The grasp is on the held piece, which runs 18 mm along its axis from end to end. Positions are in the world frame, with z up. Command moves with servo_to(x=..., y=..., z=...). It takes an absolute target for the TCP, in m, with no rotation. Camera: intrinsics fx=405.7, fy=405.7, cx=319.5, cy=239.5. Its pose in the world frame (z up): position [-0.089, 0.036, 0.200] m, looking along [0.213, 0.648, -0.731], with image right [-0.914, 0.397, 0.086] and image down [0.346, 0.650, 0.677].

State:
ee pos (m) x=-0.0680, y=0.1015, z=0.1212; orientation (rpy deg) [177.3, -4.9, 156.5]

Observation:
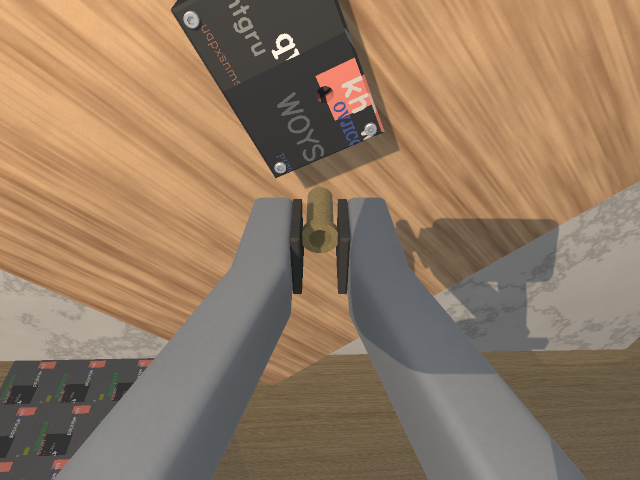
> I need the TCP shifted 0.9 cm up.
servo_to(x=-0.0680, y=0.1015, z=0.1302)
